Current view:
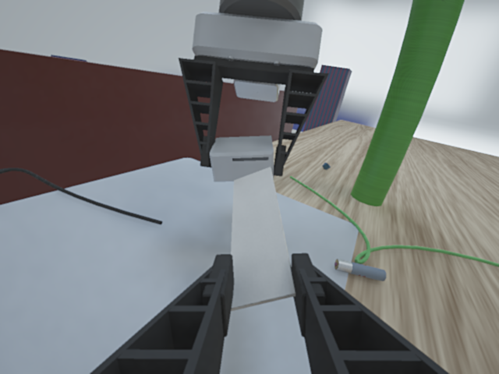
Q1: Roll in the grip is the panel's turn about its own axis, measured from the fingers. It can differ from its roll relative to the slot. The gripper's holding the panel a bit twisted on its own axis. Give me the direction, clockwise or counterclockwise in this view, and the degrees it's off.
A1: Counterclockwise, 20°

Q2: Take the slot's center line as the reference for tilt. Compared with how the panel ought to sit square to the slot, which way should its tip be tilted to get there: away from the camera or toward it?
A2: Away from the camera

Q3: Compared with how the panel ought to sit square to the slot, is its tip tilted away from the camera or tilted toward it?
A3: Toward it

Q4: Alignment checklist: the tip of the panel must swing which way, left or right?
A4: right

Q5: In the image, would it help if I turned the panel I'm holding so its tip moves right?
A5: Yes

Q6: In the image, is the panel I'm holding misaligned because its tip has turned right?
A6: No

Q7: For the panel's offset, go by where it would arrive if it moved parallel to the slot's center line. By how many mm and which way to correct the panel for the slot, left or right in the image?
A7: 2 mm left

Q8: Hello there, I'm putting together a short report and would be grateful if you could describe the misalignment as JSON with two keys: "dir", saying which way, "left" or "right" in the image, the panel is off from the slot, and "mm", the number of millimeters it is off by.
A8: {"dir": "right", "mm": 2}

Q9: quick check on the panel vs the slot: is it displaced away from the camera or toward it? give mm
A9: away from the camera, 2 mm

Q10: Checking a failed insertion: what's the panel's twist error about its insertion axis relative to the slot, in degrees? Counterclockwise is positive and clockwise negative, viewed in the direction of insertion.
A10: 20°

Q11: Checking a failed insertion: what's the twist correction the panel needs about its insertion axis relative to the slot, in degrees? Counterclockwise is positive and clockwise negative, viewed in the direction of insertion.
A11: -20°

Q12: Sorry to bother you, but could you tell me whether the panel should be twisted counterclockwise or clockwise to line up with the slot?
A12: Clockwise
